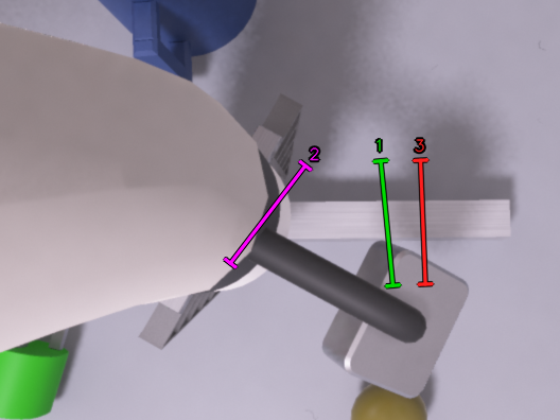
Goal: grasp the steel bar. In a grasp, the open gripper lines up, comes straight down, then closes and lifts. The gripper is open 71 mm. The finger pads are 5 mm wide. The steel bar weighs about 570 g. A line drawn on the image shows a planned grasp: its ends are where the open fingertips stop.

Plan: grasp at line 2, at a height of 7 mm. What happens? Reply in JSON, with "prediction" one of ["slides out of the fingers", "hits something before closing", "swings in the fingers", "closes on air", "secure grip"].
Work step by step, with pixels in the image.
Open fingertips: [230, 263] and [305, 165]
Way in: clear.
The fingers overlap it by 20 mm from their tips.
They meet a corner or a slope.
That's too steep for friction to hold.
Answer: {"prediction": "slides out of the fingers"}
